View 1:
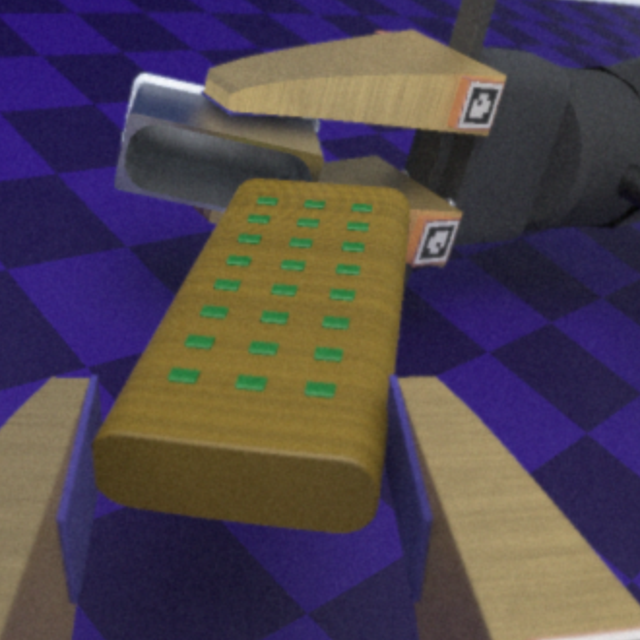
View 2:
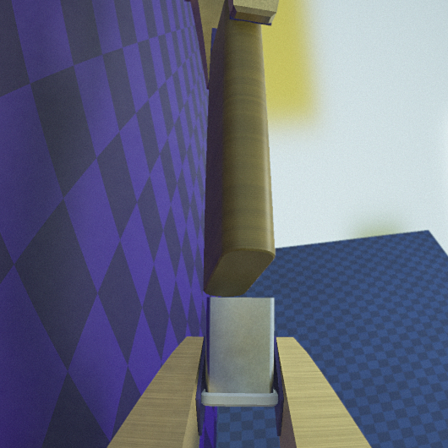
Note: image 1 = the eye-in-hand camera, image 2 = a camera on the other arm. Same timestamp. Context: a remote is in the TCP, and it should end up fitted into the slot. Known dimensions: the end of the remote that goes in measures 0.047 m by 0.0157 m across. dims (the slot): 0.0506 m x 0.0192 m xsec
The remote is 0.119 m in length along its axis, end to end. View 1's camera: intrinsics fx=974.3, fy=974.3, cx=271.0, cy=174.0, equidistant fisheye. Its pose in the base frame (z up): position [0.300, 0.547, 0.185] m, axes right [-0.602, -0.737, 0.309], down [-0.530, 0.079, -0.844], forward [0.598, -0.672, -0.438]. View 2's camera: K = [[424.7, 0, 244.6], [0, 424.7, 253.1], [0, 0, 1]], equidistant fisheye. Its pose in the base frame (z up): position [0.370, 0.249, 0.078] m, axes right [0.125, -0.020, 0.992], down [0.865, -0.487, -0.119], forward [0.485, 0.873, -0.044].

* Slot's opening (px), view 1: [218, 172]
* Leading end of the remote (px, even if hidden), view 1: [321, 209]
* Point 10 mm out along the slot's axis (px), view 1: [217, 186]
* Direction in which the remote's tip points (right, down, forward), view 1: [0.17, -0.33, 0.93]
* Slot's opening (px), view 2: [241, 302]
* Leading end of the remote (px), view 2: [235, 277]
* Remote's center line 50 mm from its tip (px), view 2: [233, 148]
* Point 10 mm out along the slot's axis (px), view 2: [241, 276]
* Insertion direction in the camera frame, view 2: [-0.01, 0.99, -0.17]
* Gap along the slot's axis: 6.4 mm
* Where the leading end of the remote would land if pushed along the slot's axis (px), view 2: [234, 297]
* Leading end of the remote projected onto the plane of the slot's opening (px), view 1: [319, 200]
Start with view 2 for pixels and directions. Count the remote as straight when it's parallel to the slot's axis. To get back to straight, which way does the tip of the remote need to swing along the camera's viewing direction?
Away from the camera
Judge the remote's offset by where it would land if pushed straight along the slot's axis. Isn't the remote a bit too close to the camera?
Yes
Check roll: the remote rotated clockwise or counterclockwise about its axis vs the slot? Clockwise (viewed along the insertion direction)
Counterclockwise
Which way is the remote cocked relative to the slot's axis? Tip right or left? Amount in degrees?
Right, 2°
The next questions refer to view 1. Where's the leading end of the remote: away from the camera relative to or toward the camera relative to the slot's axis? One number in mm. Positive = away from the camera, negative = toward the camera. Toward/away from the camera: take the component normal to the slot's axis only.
11.1
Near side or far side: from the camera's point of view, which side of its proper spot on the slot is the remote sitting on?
Far side
